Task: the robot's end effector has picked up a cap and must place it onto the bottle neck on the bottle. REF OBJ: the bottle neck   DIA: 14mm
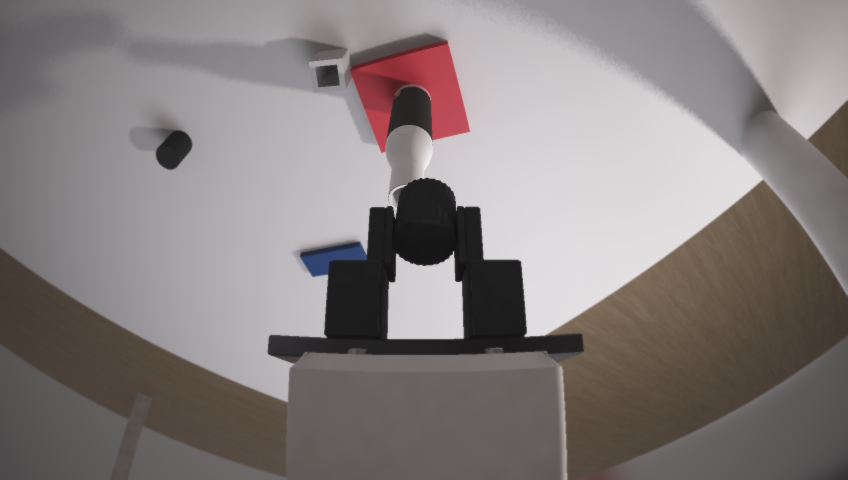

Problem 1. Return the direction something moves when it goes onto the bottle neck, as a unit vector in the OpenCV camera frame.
[-0.01, -0.67, 0.74]

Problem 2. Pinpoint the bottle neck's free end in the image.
[405, 199]

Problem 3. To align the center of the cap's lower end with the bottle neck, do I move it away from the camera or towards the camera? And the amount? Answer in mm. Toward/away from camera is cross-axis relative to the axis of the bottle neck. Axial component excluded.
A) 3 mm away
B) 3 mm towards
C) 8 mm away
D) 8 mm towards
C

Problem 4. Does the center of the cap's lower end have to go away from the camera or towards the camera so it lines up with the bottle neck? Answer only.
Away

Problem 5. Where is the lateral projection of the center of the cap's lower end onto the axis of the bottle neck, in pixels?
[404, 218]

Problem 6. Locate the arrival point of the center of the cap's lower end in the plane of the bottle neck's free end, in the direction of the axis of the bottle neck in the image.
[427, 182]

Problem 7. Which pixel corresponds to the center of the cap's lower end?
[427, 201]

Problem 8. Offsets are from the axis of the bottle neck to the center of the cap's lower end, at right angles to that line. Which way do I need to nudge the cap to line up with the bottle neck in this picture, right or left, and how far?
Left, 8 mm

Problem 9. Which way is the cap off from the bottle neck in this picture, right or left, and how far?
Right, 8 mm

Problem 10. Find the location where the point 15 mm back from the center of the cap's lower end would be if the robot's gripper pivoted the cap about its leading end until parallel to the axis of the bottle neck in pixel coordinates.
[427, 229]

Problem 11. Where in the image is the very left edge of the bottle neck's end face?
[388, 198]

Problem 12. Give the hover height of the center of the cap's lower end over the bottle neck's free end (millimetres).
12 mm

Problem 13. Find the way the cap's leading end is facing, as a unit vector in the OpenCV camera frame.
[0.05, -0.67, 0.74]
